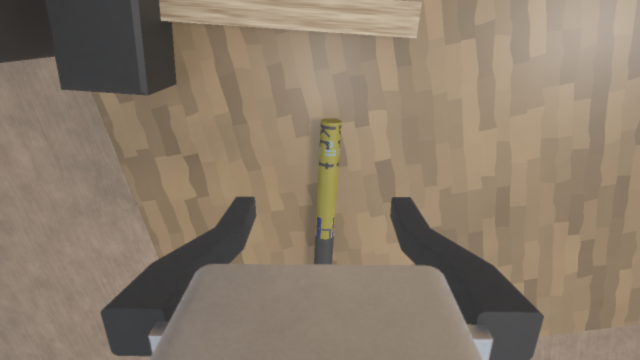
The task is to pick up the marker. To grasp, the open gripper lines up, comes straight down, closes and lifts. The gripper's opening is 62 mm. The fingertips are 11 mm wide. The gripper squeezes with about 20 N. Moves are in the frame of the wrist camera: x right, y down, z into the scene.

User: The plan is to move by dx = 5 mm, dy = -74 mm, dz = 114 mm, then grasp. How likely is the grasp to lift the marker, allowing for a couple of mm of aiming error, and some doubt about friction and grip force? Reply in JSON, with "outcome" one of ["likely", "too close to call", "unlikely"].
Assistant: {"outcome": "unlikely"}

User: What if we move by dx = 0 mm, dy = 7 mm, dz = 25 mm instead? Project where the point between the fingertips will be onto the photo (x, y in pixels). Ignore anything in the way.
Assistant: (322, 217)

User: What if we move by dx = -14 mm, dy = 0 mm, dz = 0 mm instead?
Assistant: (291, 207)
